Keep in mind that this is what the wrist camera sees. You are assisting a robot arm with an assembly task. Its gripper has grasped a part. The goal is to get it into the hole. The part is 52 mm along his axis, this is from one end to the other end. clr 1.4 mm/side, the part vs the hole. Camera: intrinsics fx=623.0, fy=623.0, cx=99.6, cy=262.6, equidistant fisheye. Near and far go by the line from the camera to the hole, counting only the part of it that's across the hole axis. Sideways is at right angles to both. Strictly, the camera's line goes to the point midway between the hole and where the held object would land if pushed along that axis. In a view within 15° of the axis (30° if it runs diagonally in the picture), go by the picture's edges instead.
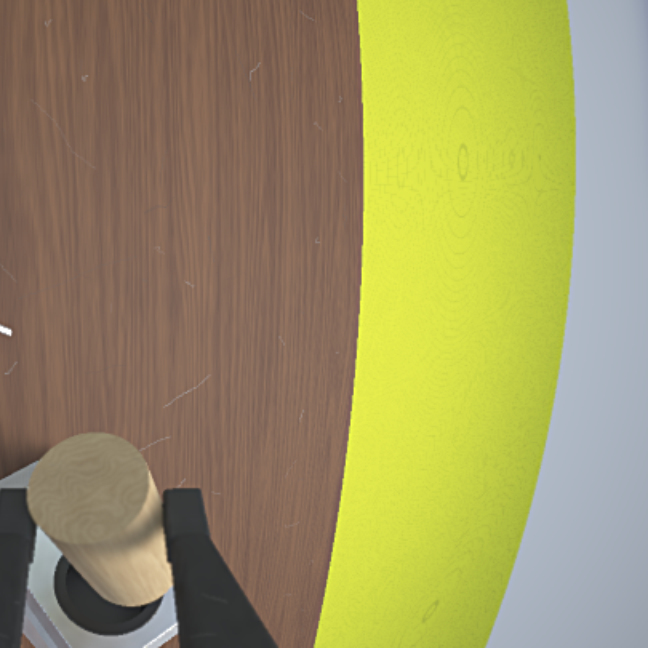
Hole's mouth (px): (110, 582)
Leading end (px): (133, 561)
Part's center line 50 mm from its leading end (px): (89, 490)
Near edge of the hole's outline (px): (87, 617)
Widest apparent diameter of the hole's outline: 88 px
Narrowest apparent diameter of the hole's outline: 81 px
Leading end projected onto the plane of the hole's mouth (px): (112, 594)
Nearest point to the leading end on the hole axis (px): (130, 547)
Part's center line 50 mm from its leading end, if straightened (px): (174, 494)

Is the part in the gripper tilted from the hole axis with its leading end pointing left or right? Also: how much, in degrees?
Right, 20°

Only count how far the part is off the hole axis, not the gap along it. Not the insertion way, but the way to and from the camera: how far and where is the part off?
3.5 mm too close to the camera

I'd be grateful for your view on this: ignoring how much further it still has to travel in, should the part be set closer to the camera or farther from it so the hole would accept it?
farther
